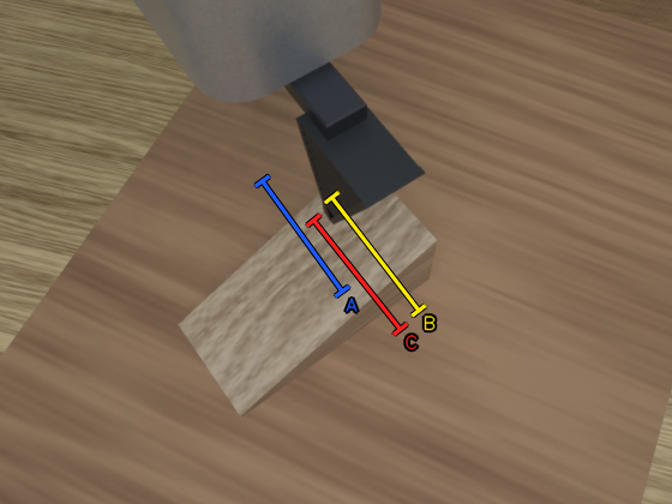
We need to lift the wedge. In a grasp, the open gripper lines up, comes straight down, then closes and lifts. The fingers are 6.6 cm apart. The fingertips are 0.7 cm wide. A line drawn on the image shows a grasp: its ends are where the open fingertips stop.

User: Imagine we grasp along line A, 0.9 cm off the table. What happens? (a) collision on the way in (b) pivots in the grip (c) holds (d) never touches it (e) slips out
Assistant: a
